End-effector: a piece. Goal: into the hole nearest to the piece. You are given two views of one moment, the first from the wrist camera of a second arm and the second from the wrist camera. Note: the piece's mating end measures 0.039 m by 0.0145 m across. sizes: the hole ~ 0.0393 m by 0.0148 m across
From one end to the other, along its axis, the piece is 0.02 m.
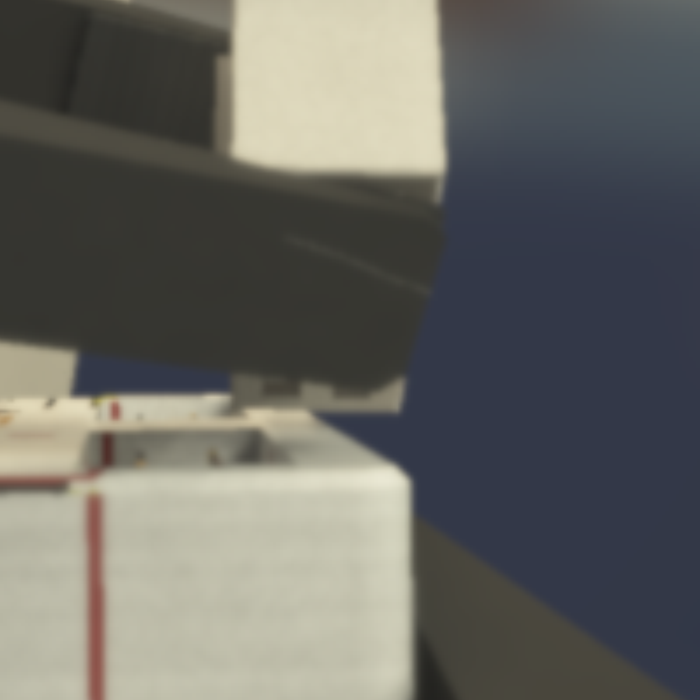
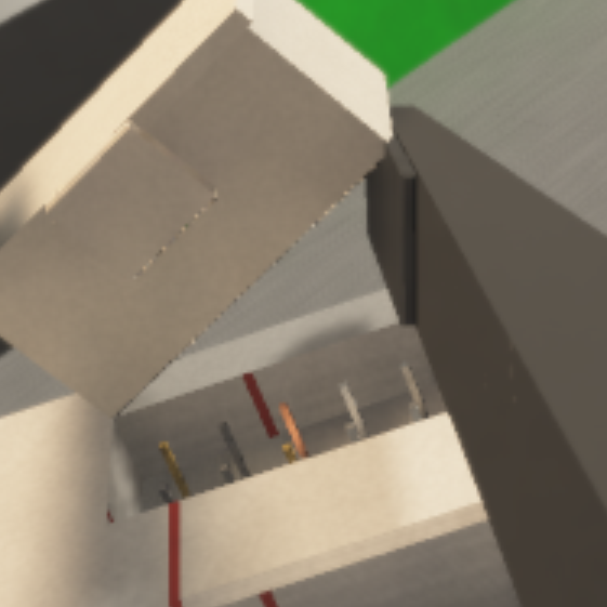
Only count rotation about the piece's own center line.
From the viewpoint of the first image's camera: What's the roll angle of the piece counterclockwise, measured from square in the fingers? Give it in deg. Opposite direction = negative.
5
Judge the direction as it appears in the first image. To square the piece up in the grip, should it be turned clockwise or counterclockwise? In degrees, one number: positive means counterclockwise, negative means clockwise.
-5
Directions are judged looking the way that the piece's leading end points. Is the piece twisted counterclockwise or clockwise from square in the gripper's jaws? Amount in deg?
clockwise, 5 degrees
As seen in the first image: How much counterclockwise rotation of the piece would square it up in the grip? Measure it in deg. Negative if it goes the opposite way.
-5
